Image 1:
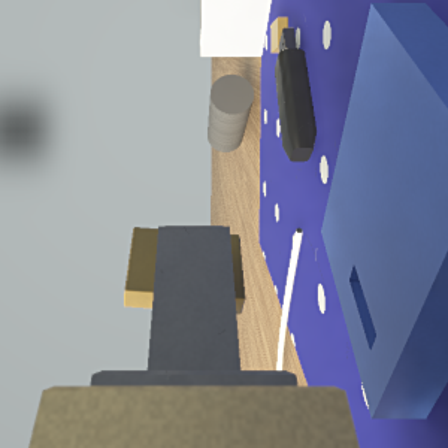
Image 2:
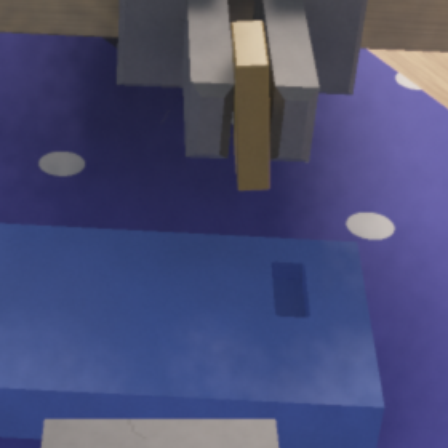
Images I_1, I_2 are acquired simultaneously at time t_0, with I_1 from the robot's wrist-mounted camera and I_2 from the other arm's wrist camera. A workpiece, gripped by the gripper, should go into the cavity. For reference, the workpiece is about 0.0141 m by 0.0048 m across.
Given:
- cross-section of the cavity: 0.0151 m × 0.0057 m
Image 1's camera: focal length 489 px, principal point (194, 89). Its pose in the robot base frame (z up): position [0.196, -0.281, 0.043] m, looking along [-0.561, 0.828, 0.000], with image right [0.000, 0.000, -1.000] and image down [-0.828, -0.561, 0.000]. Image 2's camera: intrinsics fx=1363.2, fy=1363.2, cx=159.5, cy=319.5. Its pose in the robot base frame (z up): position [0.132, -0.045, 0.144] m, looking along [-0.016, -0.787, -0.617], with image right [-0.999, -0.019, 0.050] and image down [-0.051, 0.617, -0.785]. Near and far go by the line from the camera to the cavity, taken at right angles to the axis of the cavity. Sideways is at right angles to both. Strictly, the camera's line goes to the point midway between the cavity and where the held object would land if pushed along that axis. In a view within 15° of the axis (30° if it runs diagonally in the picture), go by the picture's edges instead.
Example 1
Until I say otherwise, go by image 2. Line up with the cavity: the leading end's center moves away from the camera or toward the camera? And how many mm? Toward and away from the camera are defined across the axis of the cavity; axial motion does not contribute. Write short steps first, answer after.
Image 2: leading end at (251, 166), cavity at (290, 289)
Image 1: leading end at (240, 272), cavity at (361, 305)
Let g be the gap along the axis, d the offset away from image 2's camera, and s the offset to the right in image 2
s ≈ -8.5 mm
In image 2 it looks 17.9 mm out along the axis: 0.81 g + 0.59 d + 0.01 s = 17.9
In image 1 it looks -5.6 mm across the axis (down is positive): 0.9 d + 0.43 s = -5.6
Solving: g = 23.8 mm, d = -2.2 mm
So: Away, 2.2 mm

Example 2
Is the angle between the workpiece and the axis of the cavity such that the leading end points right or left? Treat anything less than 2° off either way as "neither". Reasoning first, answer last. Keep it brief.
Leading end at (251, 166)
20 mm back along its center line: (249, 48)
If it were straight, that would be at (263, 48)
The difference has a component of 14.0 px left
At about 6.92 px/mm, that's 14.0 / 6.92 = 2.0 mm
Its rear end leans asin(2.0 / 20) = 6° that way, so its leading end points right
So: Right

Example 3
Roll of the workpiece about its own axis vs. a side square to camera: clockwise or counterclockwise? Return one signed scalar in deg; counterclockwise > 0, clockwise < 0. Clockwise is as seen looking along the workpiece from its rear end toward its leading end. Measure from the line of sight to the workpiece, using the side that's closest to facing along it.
3

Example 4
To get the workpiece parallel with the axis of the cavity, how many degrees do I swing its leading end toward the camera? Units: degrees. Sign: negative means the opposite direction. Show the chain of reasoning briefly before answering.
If it were straight, the workpiece would be seen about 59° from end-on
It's seen about 58° from end-on
Its rear end leans 59 - 58 = 1° toward the camera, so its leading end points away from the camera
So: 1

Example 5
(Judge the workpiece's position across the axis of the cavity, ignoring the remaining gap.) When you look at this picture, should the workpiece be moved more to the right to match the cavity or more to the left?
right
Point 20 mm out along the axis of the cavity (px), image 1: (259, 305)
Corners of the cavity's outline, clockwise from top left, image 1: (354, 263), (376, 335), (370, 352), (349, 280)
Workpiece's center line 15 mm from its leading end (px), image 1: (160, 266)
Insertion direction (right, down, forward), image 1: [1.00, 0.00, 0.00]
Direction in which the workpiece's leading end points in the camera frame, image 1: [0.99, 0.09, 0.05]
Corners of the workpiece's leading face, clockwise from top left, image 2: (233, 142), (263, 141), (269, 190), (237, 192)
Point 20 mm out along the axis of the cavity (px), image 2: (304, 186)
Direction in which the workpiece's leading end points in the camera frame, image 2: [0.05, 0.78, 0.62]
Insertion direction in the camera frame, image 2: [-0.05, 0.79, 0.62]
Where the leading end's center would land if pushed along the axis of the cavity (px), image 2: (237, 290)
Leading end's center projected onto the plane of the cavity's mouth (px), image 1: (369, 272)
